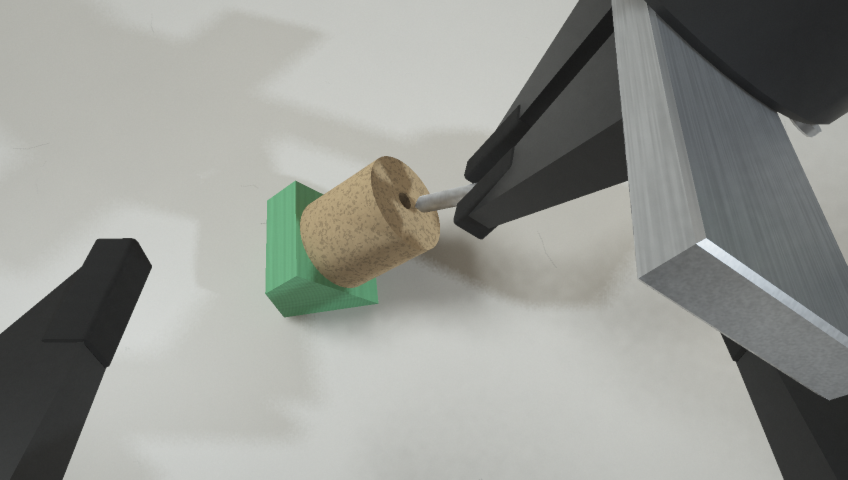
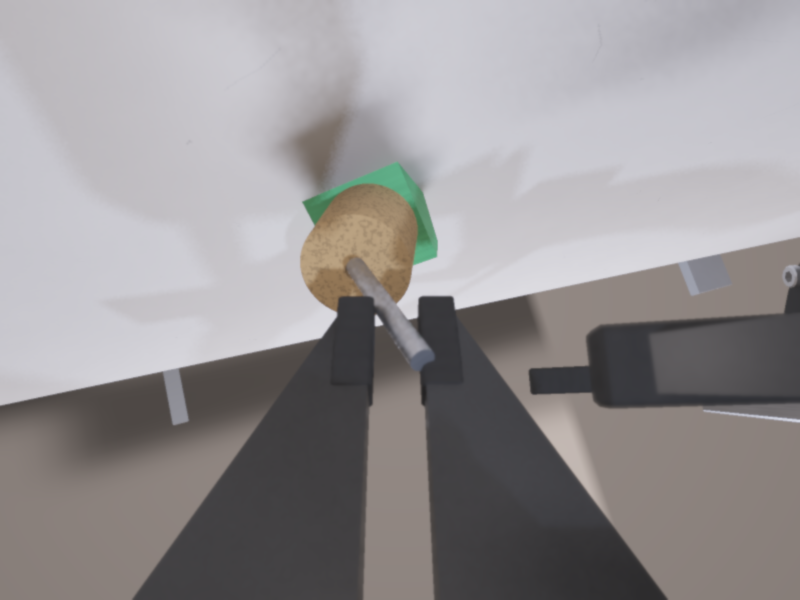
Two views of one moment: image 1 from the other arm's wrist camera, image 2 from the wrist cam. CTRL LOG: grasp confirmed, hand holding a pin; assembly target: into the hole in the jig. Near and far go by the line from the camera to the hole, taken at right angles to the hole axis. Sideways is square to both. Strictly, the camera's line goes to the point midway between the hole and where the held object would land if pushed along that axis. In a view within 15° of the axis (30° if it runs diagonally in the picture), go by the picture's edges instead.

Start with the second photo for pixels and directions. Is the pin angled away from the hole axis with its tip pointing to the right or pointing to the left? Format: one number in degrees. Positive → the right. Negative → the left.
-25.3
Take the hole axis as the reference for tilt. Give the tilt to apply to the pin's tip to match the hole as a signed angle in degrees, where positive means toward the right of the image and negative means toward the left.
+25.3°
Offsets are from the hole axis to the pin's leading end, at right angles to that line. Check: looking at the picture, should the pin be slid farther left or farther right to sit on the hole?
Farther right
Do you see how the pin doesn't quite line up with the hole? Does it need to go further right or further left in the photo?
It needs to go further right.
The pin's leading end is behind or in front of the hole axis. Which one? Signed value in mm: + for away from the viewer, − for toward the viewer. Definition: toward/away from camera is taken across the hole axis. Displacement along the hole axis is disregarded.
-2.9
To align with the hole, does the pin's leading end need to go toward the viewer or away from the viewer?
Away
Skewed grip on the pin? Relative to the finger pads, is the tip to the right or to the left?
Left
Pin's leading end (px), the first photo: (417, 205)
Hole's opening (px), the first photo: (405, 199)
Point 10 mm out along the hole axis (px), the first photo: (435, 182)
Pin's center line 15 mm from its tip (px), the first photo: (454, 197)
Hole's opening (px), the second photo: (354, 271)
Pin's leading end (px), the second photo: (352, 261)
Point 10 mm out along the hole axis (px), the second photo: (346, 291)
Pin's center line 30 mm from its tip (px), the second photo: (400, 328)
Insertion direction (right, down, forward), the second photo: [0.09, -0.48, 0.87]
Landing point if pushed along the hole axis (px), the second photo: (353, 259)
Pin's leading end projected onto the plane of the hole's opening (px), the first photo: (413, 207)
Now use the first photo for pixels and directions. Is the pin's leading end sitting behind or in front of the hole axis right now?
Behind
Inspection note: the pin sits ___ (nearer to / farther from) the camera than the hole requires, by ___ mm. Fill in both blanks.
Farther from, 1.6 mm
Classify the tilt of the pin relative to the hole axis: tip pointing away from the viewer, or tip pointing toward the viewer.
Away
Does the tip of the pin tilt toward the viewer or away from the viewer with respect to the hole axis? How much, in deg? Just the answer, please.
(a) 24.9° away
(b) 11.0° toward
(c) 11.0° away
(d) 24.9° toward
a
